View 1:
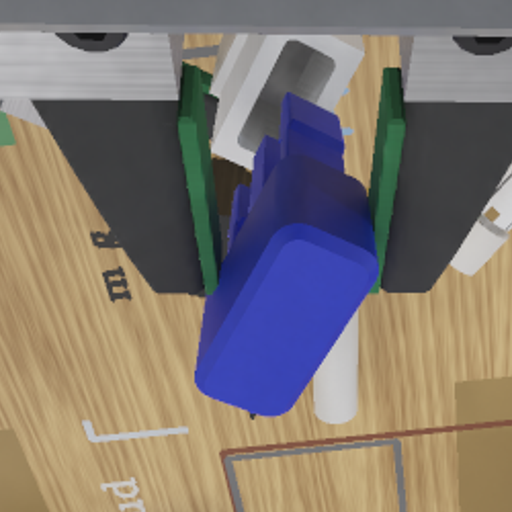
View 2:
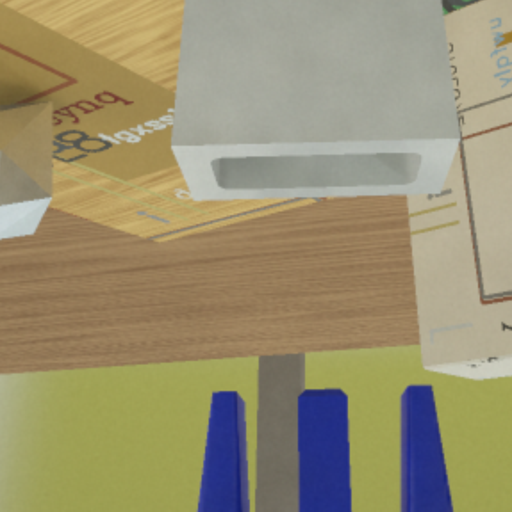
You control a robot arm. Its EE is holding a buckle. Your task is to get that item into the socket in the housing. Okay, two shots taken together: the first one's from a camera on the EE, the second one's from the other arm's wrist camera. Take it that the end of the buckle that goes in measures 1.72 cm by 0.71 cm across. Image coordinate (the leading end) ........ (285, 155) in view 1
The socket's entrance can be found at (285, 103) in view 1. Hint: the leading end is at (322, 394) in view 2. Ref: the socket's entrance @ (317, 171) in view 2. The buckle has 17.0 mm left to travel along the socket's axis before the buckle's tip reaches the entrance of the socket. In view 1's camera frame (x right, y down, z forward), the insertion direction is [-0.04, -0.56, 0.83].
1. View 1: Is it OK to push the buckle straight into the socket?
Yes. It's lined up and straight, so push it straight in.
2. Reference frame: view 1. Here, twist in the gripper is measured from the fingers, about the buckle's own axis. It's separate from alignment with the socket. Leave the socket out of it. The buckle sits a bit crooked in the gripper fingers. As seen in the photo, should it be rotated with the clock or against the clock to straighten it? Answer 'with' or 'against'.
against
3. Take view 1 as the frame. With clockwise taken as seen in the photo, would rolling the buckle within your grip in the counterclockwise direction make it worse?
No
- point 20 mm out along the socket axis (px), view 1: (284, 166)
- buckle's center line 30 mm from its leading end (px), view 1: (283, 290)
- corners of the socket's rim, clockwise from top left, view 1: (288, 35), (339, 61), (282, 165), (234, 144)
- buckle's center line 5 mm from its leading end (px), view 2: (324, 474)
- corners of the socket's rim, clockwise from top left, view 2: (208, 157), (424, 152), (414, 184), (219, 190)
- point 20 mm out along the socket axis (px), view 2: (322, 440)
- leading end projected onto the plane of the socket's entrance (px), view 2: (317, 172)
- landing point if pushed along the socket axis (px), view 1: (285, 103)
